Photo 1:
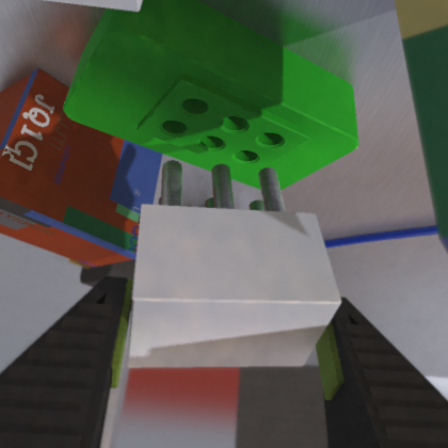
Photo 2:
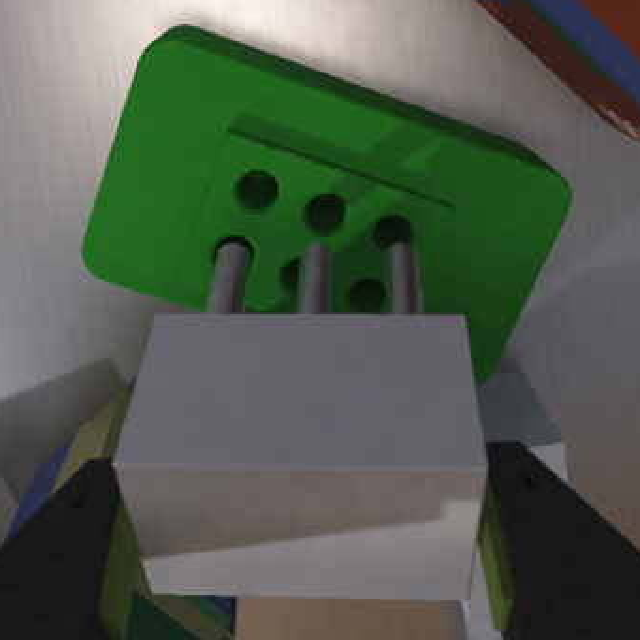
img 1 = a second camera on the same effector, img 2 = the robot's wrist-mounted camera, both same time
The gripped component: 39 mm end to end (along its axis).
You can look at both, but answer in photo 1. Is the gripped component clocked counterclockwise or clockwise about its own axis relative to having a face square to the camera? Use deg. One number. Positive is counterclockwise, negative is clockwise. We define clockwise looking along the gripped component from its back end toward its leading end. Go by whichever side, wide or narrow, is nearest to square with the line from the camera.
-12

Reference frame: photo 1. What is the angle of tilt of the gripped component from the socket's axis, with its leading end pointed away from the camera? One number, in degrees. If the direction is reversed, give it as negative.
+18

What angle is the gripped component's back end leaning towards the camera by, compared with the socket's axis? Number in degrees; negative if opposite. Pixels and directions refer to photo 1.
+18

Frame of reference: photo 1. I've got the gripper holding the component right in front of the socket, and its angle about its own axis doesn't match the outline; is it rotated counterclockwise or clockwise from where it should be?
It's rotated 22° counterclockwise from where it should be.

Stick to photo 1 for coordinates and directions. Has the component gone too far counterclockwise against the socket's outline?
Yes
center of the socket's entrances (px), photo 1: (222, 134)
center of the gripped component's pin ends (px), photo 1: (217, 187)
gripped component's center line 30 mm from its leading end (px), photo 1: (225, 293)
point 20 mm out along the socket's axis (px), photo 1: (215, 201)
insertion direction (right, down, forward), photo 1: [0.07, -0.83, 0.56]
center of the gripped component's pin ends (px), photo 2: (318, 286)
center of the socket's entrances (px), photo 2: (314, 245)
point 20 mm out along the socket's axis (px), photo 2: (320, 297)
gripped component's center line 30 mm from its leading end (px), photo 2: (308, 464)
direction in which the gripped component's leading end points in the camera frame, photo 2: [0.04, -0.57, 0.82]
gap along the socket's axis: 16.2 mm
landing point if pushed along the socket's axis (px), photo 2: (313, 246)
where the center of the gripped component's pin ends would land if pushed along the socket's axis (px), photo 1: (222, 134)

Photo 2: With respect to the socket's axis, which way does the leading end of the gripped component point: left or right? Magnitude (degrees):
right, 7°

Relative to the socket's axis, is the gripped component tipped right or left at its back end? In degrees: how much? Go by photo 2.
left, 7°

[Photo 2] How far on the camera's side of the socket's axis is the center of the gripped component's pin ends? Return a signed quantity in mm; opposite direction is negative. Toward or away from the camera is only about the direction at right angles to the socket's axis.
-0.1
